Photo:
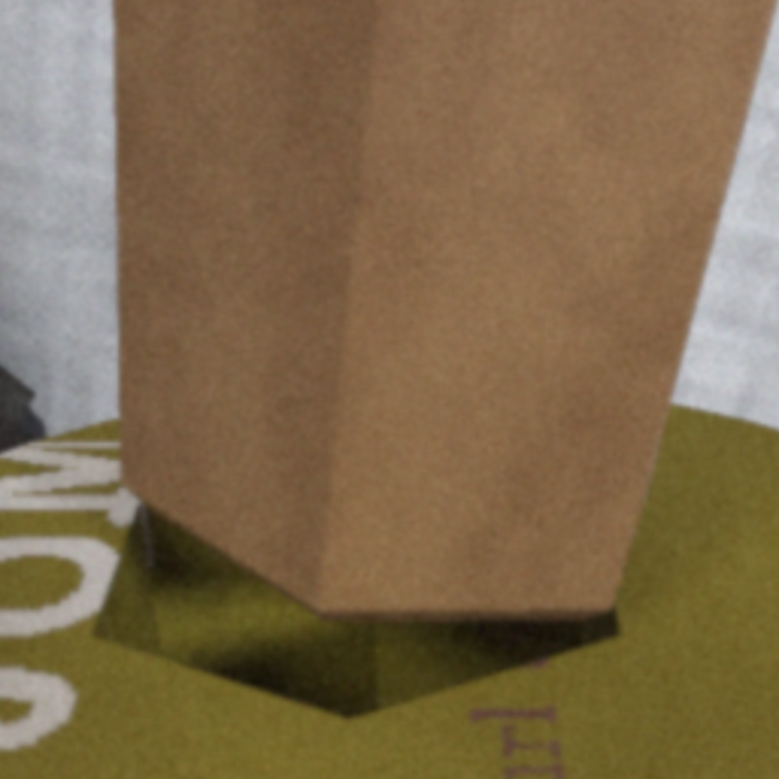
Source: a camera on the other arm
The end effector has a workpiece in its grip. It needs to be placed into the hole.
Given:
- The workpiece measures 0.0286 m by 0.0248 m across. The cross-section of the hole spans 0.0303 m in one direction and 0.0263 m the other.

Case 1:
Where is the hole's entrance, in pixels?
(361, 564)

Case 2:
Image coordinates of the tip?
(396, 512)

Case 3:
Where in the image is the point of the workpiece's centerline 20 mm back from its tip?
(457, 57)

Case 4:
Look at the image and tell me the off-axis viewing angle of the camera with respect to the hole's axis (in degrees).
64 degrees

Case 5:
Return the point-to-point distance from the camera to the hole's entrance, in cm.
7.5 cm

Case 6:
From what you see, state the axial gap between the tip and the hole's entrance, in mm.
2.4 mm

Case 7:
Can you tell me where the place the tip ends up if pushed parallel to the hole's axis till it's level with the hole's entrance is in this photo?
(397, 555)

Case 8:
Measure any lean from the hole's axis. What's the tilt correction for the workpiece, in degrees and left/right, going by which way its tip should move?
8° right

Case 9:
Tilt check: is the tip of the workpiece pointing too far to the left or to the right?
left

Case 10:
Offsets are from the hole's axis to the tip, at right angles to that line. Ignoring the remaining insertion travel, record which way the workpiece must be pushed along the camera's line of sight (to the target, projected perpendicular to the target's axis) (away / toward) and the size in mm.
Toward, 1.0 mm

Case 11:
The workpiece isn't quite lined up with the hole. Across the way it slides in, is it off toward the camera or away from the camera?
away

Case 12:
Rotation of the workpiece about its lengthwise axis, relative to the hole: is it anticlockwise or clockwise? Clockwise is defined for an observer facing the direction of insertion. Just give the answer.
clockwise

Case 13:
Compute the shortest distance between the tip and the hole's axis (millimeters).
2.2 mm
